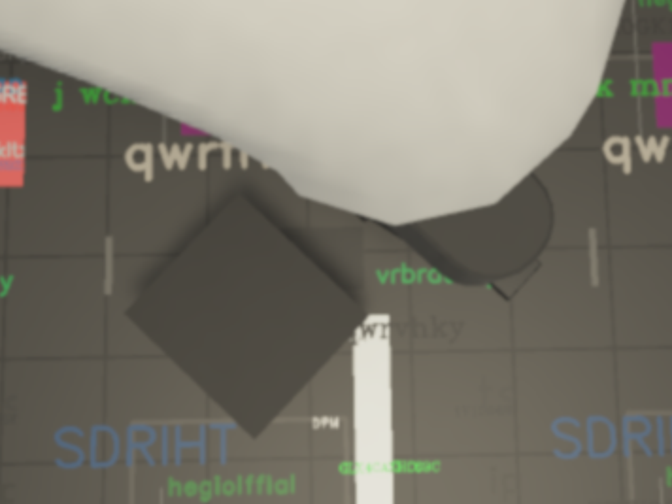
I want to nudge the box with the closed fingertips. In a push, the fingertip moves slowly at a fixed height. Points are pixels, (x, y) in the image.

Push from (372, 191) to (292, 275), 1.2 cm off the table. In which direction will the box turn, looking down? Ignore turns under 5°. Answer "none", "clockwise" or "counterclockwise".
none
